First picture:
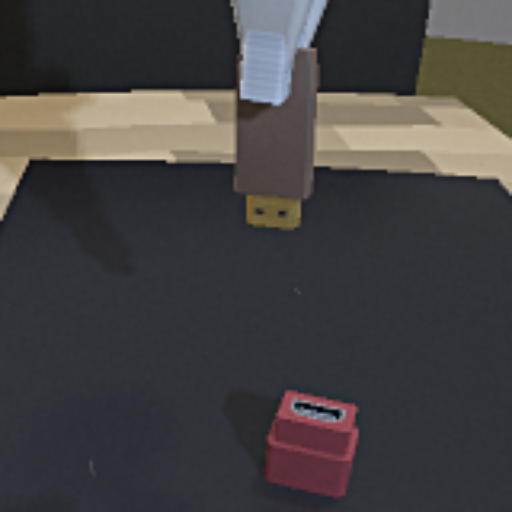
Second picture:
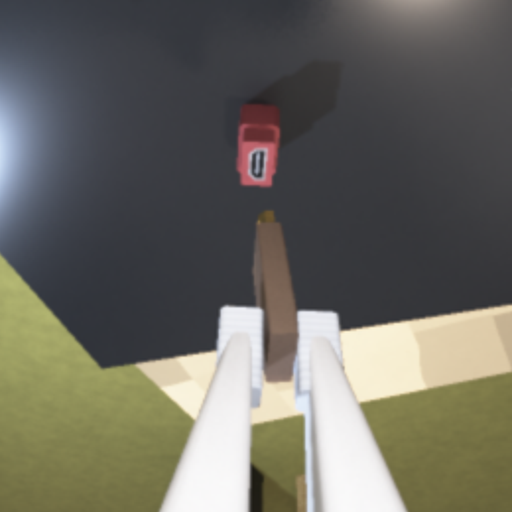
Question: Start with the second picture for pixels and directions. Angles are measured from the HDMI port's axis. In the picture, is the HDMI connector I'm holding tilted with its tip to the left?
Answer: Yes

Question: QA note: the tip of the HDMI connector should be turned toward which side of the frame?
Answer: Right

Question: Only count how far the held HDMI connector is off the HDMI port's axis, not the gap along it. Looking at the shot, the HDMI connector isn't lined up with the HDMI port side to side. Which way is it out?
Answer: Right

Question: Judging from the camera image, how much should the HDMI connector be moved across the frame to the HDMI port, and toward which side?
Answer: 3.0 mm toward the left

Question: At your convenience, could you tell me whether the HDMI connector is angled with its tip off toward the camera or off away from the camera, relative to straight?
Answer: Away

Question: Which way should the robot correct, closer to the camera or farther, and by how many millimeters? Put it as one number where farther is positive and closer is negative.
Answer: +19.7 mm

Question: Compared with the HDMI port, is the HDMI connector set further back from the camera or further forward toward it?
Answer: Further forward
